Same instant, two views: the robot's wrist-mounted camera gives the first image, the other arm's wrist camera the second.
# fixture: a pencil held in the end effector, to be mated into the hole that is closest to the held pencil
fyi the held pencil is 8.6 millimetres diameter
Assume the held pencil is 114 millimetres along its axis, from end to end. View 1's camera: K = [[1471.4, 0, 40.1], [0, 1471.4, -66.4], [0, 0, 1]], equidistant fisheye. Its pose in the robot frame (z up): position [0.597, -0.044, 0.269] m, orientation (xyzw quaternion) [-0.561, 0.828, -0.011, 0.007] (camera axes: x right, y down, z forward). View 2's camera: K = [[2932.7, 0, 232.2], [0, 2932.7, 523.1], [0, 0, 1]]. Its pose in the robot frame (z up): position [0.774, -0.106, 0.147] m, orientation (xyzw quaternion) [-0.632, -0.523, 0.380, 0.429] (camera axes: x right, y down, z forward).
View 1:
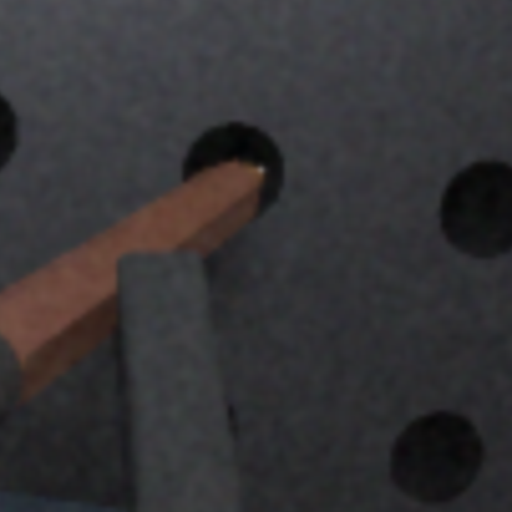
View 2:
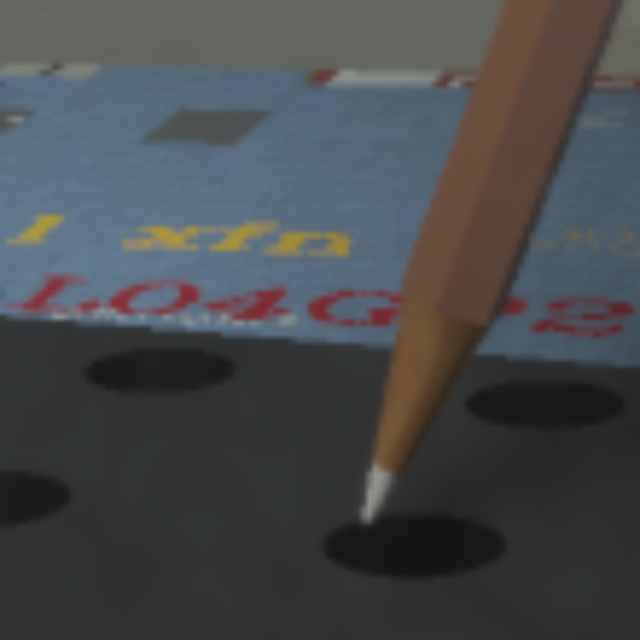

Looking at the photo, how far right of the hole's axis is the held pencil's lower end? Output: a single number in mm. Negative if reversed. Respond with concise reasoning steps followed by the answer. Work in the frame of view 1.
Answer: Leading end at [260, 170], hole at [233, 174]
Gap along the axis ≈ 2.3 mm
Pushed straight in, it lands at [258, 168]
Its miss has a component of 25.0 px right
Scale that way ≈ 7.02 px/mm
Offset = 25.0 / 7.02 = 3.6 mm
=> 3.6
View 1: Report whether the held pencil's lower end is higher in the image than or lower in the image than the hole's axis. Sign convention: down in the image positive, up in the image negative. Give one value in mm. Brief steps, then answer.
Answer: Leading end at [260, 170], hole at [233, 174]
Gap along the axis ≈ 2.3 mm
Pushed straight in, it lands at [258, 168]
Its miss has a component of 5.4 px up in the image
Scale that way ≈ 7.02 px/mm
Offset = 5.4 / 7.02 = 0.8 mm
=> -0.8
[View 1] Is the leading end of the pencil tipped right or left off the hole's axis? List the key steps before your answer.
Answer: Leading end at [260, 170]
50 mm back along its center line: [164, 239]
If it were straight, that would be at [330, 232]
The difference has a component of 161.7 px left
At about 9.3 px/mm, that's 161.7 / 9.3 = 17.4 mm
Its rear end leans asin(17.4 / 50) = 20° that way, so its leading end points right
=> Right
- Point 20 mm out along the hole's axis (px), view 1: [253, 195]
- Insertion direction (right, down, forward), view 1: [0.00, 0.03, 1.00]
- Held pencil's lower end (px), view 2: [367, 519]
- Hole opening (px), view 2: [414, 544]
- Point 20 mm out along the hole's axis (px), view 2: [411, 302]
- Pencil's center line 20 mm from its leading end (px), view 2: [454, 292]
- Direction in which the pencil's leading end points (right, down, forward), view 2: [-0.31, 0.87, 0.38]
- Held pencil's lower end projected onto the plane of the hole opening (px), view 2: [368, 546]
